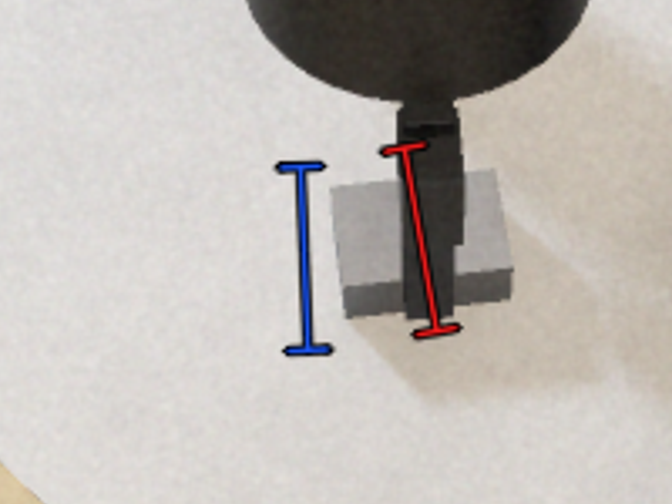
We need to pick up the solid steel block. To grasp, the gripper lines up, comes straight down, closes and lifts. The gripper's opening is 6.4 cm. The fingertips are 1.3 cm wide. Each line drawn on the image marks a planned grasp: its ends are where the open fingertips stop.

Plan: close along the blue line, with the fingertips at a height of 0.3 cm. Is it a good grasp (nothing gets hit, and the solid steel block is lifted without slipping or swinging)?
No.
